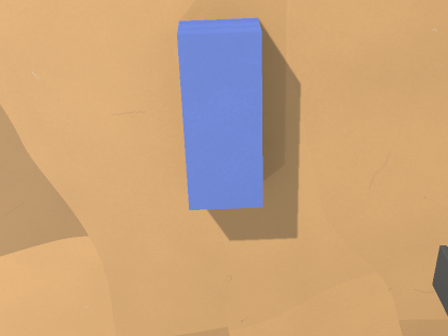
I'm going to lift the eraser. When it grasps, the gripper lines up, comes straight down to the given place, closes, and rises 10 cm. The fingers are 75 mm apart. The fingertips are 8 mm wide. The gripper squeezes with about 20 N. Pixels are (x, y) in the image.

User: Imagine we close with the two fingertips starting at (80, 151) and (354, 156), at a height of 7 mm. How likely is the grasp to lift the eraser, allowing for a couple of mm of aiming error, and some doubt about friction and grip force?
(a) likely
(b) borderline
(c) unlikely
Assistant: a
